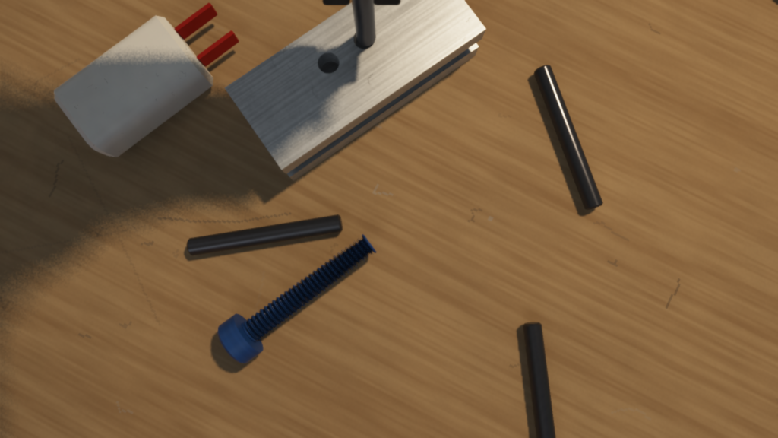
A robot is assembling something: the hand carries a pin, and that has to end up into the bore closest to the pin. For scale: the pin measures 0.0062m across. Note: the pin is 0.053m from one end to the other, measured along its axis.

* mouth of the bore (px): (364, 38)
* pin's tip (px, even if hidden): (366, 37)
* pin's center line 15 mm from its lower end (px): (364, 14)
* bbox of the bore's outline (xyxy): [353, 28, 374, 49]
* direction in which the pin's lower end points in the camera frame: [0.00, 0.10, 1.00]

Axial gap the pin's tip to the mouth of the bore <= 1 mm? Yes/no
yes
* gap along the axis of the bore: 0.2 mm
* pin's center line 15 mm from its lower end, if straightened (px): (364, 14)
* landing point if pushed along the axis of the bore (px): (366, 37)

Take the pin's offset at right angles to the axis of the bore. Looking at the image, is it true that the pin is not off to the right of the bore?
No

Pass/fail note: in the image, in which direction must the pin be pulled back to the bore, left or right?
Left
